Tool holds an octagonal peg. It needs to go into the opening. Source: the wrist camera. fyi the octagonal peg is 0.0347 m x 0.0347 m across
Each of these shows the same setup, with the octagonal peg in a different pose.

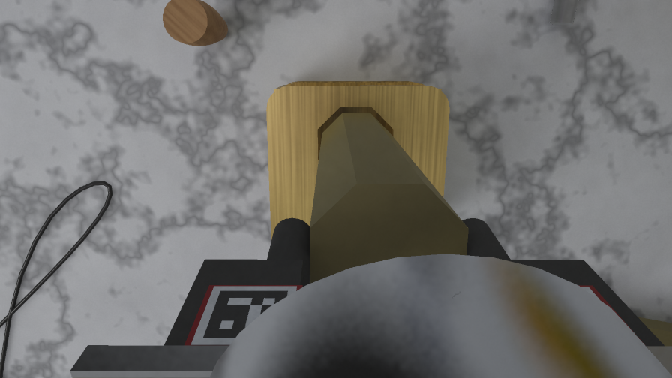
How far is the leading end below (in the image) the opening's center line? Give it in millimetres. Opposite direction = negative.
0.0
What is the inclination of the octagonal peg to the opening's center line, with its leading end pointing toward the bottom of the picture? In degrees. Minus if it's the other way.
0
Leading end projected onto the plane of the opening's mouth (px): (355, 145)
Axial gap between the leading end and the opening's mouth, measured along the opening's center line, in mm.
Hard to tell when looking along the axis: about 0 to 10 mm. A look from the side would settle it.

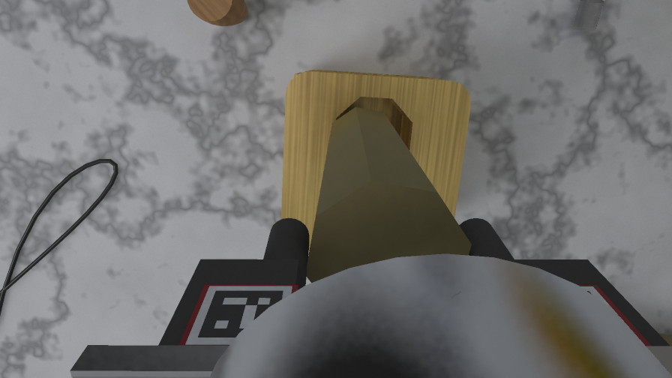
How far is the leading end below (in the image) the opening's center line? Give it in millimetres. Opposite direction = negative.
2.9
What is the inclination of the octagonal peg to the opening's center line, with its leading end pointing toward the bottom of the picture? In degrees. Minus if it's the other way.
-1
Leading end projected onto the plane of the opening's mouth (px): (362, 141)
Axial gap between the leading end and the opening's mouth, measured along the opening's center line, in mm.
Hard to tell when looking along the axis: about 0 to 8 mm. A look from the side would settle it.

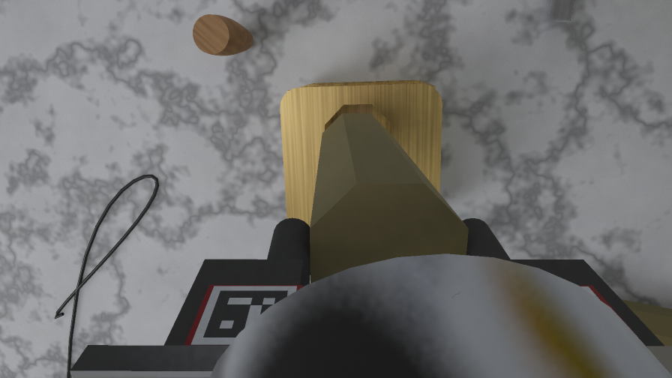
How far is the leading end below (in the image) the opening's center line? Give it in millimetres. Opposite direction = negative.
-1.3
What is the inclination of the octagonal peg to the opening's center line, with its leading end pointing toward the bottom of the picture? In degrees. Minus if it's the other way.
0
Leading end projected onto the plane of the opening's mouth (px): (360, 136)
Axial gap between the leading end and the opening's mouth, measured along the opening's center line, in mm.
Hard to tell when looking along the axis: about 13 to 42 mm. A look from the side would settle it.

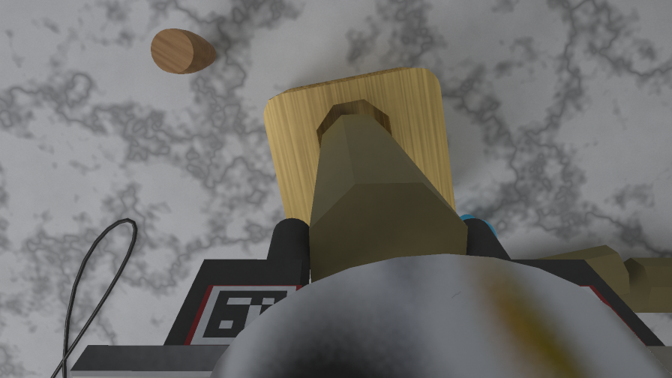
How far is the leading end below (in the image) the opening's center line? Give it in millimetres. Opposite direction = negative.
3.1
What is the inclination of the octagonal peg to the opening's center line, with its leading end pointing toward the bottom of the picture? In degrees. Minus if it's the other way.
0
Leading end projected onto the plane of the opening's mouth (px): (355, 144)
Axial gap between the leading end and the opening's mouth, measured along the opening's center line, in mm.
Hard to tell when looking along the axis: about 0 to 16 mm. A look from the side would settle it.

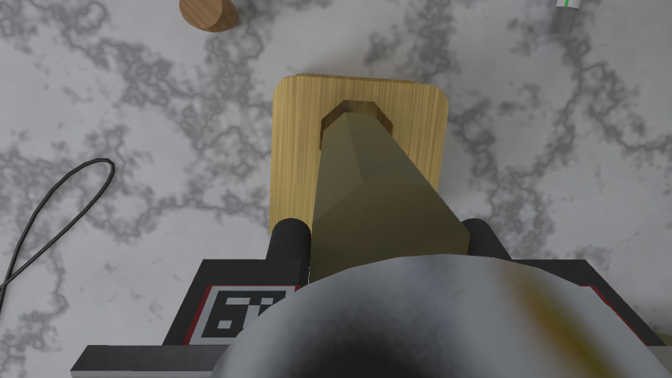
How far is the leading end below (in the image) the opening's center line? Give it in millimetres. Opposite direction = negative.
2.3
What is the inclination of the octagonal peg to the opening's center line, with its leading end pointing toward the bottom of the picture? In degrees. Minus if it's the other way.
0
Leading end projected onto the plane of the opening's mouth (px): (354, 141)
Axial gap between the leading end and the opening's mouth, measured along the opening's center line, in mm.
Hard to tell when looking along the axis: about 0 to 21 mm. A look from the side would settle it.

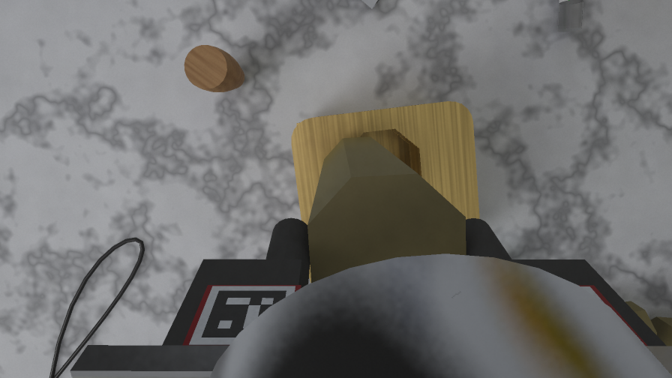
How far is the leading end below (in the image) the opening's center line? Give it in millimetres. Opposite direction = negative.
1.1
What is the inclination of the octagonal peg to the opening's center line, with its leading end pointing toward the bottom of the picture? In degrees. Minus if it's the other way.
0
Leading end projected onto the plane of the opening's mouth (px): (357, 170)
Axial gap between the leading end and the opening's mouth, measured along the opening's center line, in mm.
Hard to tell when looking along the axis: about 0 to 6 mm. A look from the side would settle it.

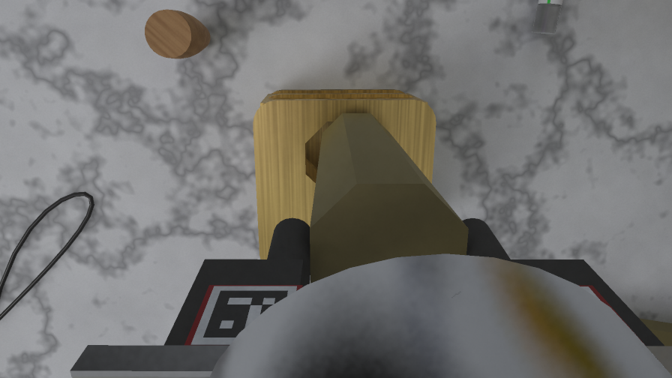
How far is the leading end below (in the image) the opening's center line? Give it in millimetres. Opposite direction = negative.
-7.1
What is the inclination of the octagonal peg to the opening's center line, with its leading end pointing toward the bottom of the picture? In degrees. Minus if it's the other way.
2
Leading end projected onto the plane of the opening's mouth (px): (355, 145)
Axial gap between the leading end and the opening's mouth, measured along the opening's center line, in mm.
Hard to tell when looking along the axis: about 0 to 8 mm. A look from the side would settle it.
